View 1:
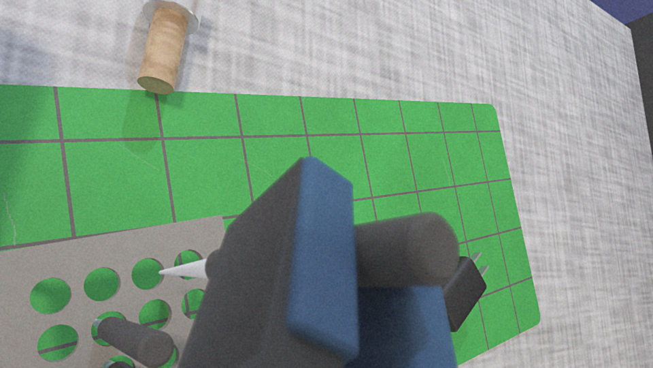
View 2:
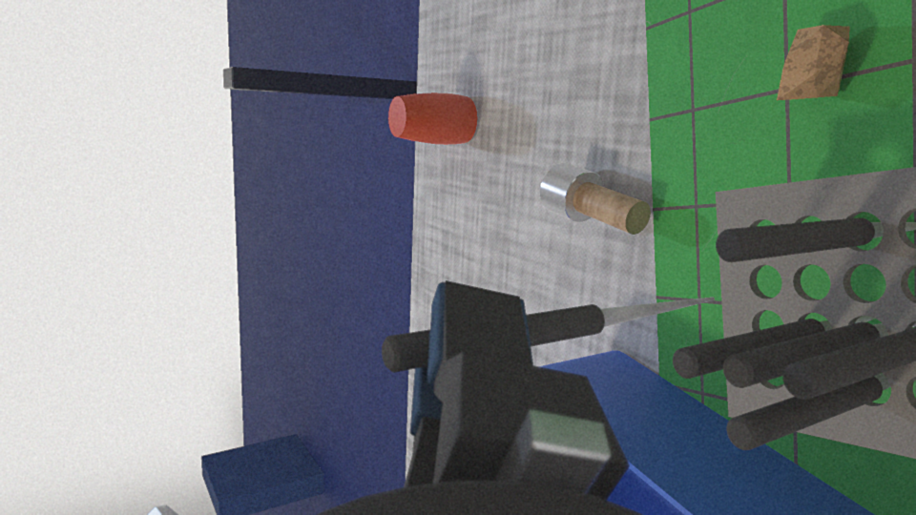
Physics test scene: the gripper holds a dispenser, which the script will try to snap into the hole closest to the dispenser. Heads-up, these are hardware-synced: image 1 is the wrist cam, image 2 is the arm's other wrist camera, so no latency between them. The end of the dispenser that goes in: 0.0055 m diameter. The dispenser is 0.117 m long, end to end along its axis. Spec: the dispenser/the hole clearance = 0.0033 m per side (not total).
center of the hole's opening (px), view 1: [148, 273]
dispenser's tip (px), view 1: [160, 272]
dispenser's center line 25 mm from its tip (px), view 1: [184, 270]
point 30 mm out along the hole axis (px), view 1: [170, 271]
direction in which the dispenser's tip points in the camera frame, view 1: [-0.57, 0.17, 0.80]
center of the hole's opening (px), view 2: [765, 282]
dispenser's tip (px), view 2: [713, 298]
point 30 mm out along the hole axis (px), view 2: [710, 291]
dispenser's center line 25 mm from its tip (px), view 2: [661, 307]
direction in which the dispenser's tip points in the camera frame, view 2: [0.85, -0.08, 0.52]
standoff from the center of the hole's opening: 28 mm
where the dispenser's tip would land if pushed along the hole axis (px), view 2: [764, 289]
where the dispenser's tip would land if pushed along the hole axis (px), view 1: [140, 274]
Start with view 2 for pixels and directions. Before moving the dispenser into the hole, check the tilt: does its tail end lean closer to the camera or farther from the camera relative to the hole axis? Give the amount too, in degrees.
0°
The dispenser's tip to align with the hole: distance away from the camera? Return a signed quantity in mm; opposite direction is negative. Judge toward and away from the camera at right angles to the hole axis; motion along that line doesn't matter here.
-1
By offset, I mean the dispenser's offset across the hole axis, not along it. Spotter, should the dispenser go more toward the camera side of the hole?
Yes
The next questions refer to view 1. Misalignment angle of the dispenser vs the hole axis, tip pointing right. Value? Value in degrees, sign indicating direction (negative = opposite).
0
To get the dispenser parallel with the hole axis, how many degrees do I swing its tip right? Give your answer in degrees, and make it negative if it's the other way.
0
